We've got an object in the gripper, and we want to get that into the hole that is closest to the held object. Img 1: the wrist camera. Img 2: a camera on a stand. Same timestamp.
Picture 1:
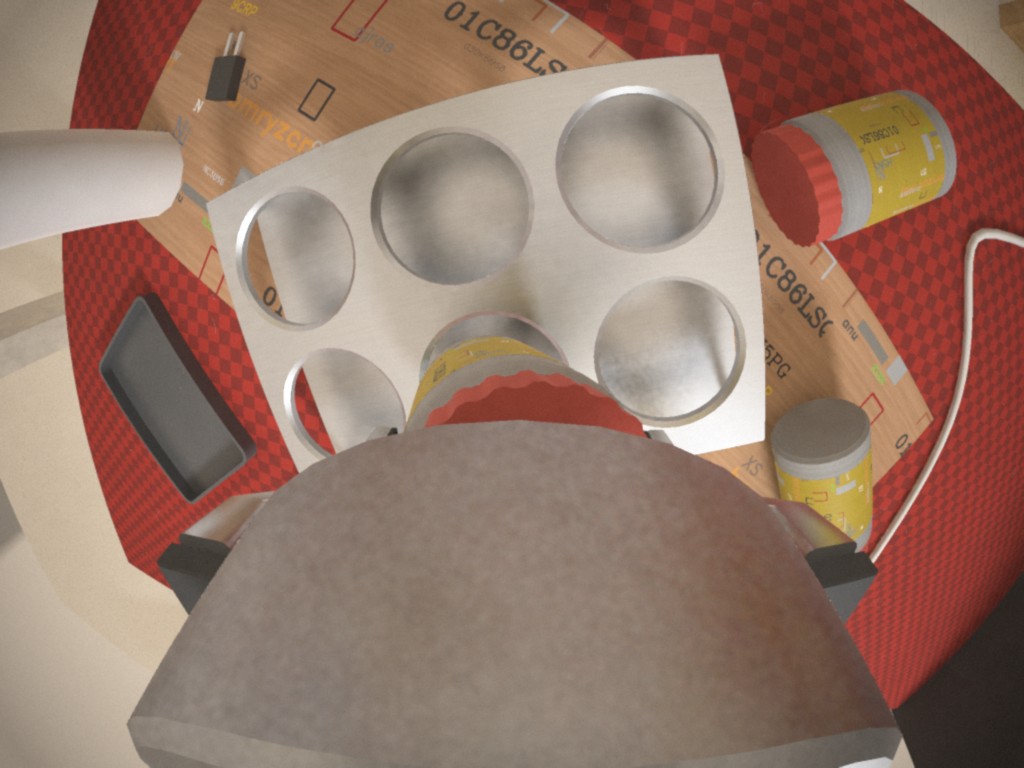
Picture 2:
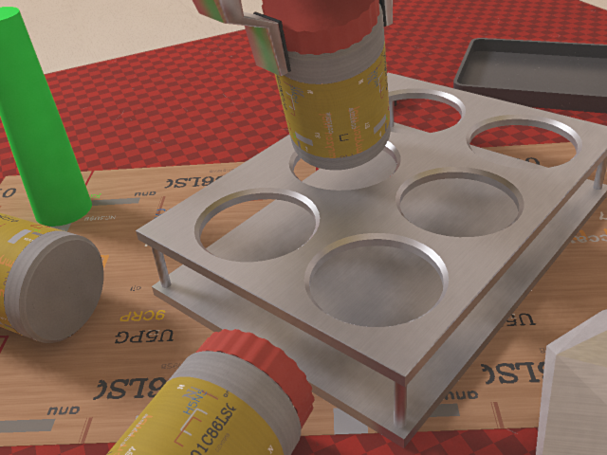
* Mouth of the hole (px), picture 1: [494, 387]
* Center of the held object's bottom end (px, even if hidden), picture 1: [488, 408]
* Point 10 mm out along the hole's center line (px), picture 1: [490, 397]
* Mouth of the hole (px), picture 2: [344, 159]
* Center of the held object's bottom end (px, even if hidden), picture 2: [340, 134]
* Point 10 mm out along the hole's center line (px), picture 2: [343, 143]
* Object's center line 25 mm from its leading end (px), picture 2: [335, 100]
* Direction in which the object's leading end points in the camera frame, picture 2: [0.15, 0.58, 0.80]
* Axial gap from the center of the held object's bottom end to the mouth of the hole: 14.8 mm
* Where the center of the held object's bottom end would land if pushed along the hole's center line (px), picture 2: [342, 158]
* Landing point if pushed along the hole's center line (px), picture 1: [494, 392]

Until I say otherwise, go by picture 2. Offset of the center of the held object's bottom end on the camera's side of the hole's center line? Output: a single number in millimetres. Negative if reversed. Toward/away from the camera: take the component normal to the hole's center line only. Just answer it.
-1.6

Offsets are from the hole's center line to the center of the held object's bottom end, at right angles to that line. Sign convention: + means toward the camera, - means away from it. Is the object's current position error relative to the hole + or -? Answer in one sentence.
The error is -.

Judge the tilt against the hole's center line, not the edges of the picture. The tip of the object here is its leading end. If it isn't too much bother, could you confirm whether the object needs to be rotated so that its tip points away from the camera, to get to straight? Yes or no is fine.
No

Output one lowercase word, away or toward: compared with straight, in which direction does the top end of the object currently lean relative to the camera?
toward

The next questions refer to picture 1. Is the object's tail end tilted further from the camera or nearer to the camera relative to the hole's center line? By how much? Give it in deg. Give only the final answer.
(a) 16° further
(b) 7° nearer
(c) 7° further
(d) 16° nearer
d

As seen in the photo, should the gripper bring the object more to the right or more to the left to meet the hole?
It should bring it more to the left.

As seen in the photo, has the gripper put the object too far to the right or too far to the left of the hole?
It has put it too far to the right.
